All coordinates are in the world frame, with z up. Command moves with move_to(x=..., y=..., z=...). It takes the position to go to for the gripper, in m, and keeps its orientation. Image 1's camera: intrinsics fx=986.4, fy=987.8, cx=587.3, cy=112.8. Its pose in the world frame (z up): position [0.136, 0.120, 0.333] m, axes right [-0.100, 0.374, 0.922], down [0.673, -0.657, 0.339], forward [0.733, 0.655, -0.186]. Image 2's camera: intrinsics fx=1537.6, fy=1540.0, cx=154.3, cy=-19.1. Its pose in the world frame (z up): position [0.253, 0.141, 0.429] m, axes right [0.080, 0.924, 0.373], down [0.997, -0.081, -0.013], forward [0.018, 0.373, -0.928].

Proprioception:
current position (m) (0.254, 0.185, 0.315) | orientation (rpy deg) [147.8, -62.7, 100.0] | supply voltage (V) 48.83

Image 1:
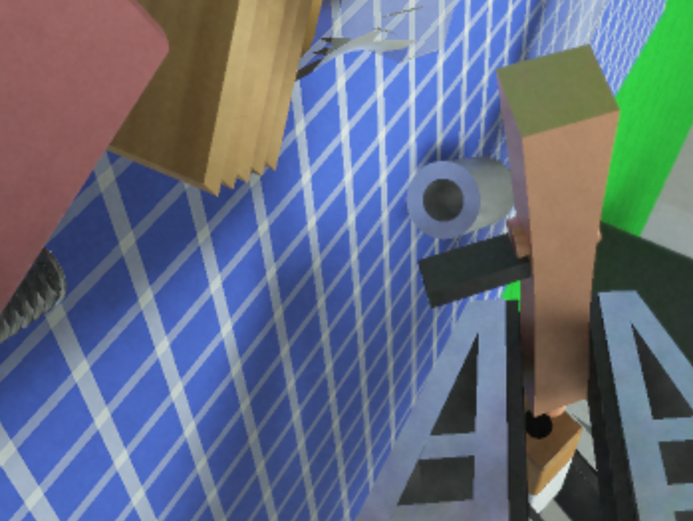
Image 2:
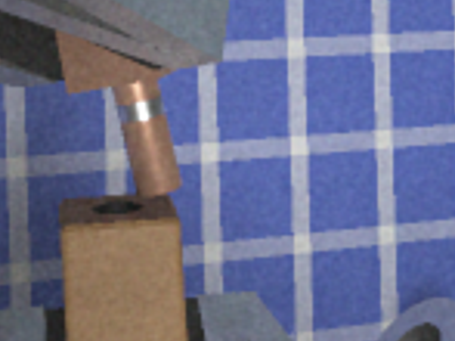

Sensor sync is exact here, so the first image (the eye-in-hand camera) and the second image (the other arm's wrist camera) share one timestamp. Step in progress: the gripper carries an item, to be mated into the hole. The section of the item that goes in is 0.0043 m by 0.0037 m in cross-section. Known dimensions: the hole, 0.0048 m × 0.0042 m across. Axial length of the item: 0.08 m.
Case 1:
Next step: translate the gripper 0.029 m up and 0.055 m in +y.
move_to(x=0.254, y=0.240, z=0.344)
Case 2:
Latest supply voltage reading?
48.83 V
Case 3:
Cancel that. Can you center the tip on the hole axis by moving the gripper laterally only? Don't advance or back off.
move_to(x=0.254, y=0.182, z=0.314)
